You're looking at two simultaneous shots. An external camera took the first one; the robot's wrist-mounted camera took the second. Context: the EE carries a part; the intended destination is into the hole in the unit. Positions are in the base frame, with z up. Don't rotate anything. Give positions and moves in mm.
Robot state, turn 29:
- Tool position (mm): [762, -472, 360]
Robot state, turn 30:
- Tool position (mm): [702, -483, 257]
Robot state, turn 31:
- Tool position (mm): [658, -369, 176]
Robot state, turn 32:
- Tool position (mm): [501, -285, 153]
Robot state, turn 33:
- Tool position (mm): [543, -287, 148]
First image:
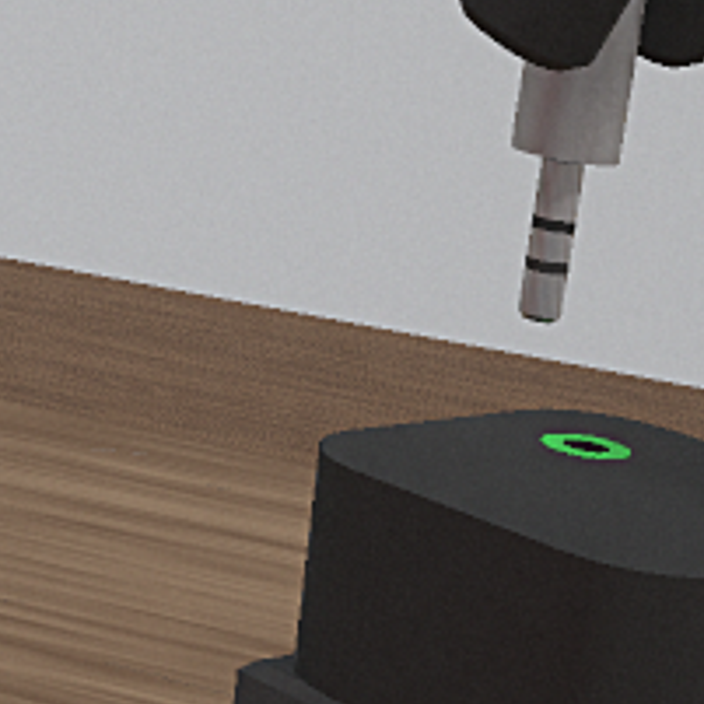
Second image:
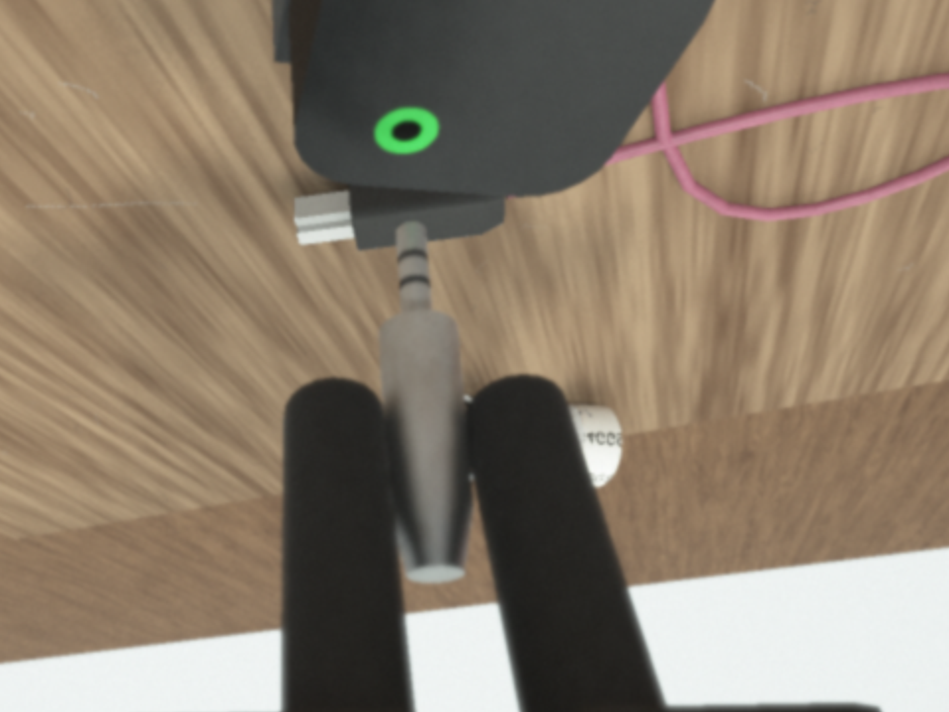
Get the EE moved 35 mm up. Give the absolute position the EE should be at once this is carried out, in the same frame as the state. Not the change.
[543, -287, 183]
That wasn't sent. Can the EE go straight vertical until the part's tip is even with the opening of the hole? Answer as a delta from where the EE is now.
[0, 0, -9]
